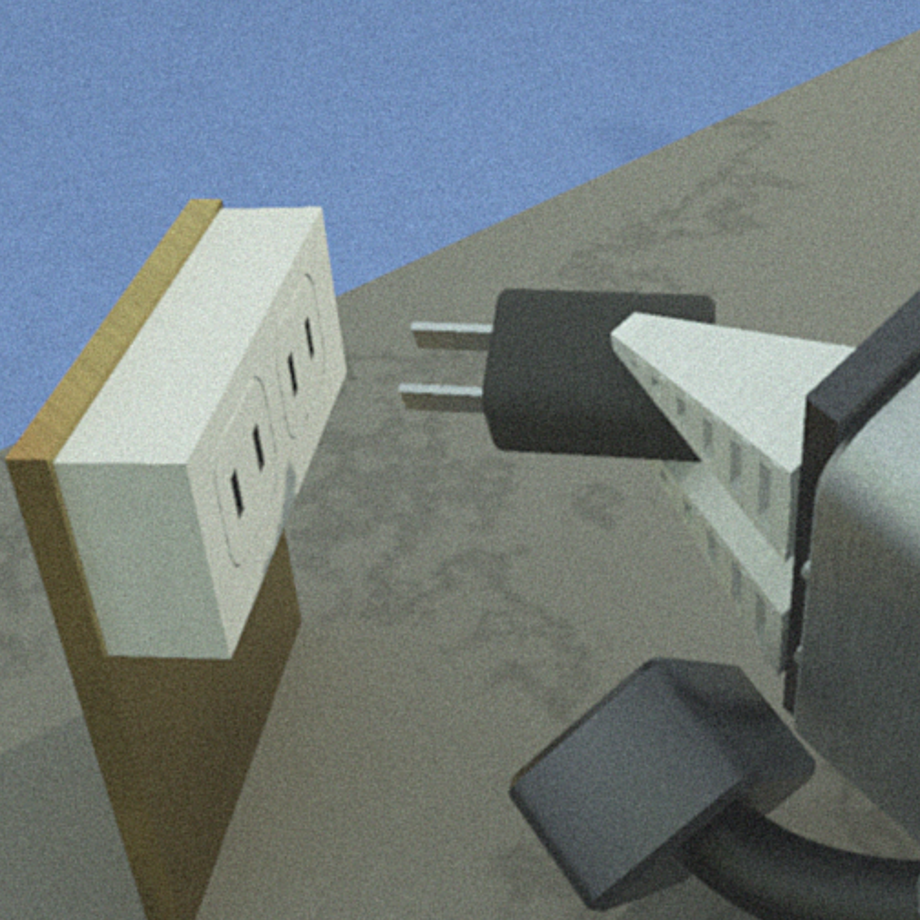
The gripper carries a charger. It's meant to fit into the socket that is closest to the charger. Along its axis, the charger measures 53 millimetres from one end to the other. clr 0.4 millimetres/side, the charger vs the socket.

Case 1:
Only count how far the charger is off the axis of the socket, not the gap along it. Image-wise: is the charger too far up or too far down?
Too far down

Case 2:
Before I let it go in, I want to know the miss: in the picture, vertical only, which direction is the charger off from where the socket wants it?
Down

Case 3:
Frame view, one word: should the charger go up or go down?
up

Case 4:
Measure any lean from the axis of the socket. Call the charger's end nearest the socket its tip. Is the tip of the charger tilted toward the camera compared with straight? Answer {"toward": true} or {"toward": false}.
{"toward": false}

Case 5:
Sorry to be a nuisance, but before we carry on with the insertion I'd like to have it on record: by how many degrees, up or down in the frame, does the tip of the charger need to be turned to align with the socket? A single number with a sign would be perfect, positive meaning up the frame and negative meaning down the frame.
-3°
